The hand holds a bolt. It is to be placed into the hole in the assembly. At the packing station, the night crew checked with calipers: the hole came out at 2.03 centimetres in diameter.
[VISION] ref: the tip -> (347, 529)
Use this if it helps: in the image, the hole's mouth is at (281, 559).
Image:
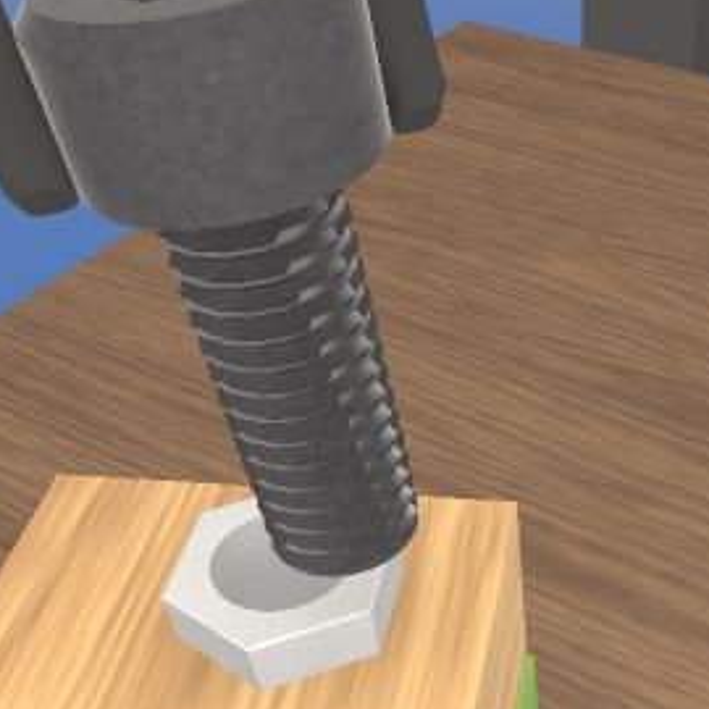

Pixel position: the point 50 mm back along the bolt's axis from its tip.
(230, 135)

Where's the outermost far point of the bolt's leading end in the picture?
(335, 489)

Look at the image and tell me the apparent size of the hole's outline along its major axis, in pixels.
145 px

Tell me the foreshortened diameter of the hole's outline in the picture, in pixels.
97 px

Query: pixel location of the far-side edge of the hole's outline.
(270, 513)

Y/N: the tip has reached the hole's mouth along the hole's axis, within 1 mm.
no

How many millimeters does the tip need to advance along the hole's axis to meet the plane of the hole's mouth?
10 mm

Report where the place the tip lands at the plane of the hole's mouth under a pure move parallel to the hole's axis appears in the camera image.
(359, 583)

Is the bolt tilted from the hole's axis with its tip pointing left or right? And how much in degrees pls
right, 3°

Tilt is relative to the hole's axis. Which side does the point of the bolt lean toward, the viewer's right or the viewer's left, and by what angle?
The viewer's right, 3°

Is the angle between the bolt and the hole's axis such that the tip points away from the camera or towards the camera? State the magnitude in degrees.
towards, 3°

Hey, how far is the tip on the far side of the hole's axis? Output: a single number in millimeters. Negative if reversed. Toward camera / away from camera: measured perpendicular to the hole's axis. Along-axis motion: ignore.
-8

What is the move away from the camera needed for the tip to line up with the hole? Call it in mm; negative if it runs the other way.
+8
